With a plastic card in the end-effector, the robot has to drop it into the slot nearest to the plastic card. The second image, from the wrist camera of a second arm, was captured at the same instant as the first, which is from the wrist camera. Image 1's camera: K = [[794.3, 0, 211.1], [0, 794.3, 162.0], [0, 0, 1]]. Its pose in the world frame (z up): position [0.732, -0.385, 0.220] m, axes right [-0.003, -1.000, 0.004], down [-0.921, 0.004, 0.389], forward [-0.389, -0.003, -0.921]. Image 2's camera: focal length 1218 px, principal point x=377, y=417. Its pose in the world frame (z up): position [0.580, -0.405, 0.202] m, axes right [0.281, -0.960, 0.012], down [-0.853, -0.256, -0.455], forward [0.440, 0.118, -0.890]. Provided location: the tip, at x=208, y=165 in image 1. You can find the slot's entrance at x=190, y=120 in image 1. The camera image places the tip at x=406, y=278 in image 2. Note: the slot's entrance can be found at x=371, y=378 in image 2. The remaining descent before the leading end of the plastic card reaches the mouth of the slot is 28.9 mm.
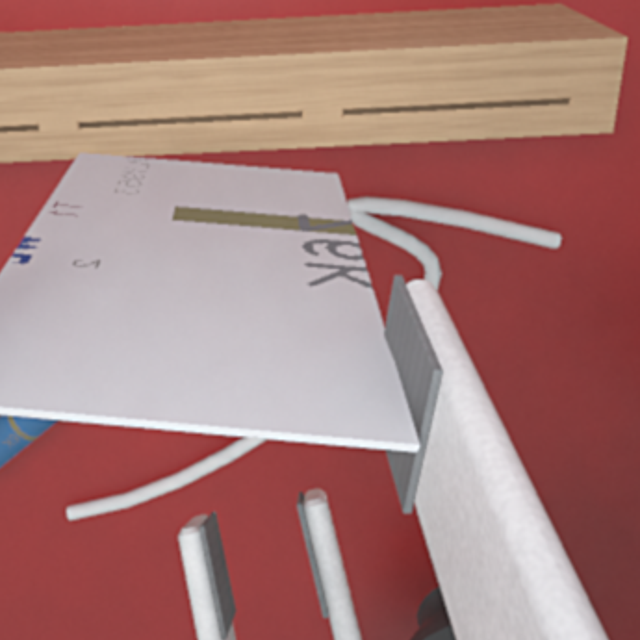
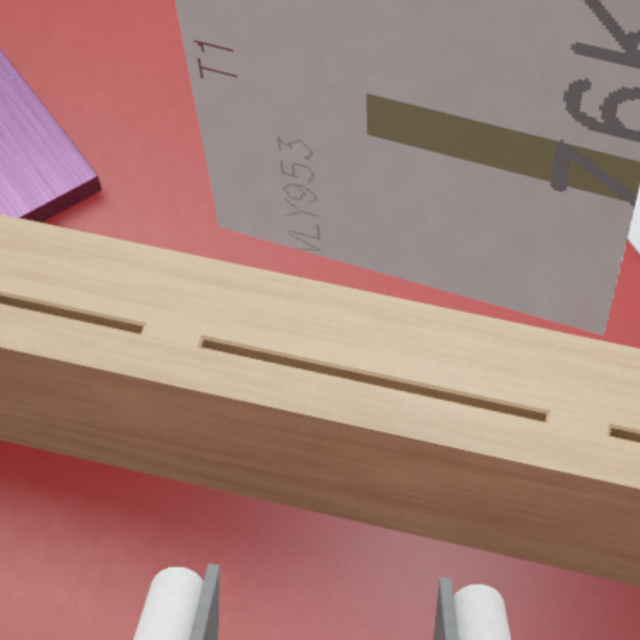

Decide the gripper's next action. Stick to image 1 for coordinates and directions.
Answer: Swing the plastic card's tail end 3° right and 4° farther from the camera, pivoting on its tip. Roll it 7° counterclockwise, as seen from its tail end. Move the plastic card 4.3 mm left and 0.7 mm farther from the camera. Then push it straight in.
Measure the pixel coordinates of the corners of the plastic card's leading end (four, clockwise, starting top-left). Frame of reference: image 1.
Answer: x=86, y=153, x=331, y=173, x=330, y=177, x=86, y=157
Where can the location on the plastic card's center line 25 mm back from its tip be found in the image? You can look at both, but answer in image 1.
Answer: x=200, y=210
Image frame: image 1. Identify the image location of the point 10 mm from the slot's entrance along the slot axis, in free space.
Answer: x=189, y=135
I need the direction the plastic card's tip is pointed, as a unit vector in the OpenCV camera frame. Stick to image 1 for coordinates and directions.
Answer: [0.05, -0.32, 0.95]
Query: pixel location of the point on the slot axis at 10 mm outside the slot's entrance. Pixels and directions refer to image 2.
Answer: x=372, y=345
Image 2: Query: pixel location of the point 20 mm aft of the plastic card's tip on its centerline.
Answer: x=406, y=172
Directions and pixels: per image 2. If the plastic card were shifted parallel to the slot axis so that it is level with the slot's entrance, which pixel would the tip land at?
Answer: x=399, y=382
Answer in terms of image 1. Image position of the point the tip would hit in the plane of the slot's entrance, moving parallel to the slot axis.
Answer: x=208, y=118
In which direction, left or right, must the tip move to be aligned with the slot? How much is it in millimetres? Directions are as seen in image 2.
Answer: 4.3 mm left
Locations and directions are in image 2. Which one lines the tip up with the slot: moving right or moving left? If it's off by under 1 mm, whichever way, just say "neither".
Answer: left
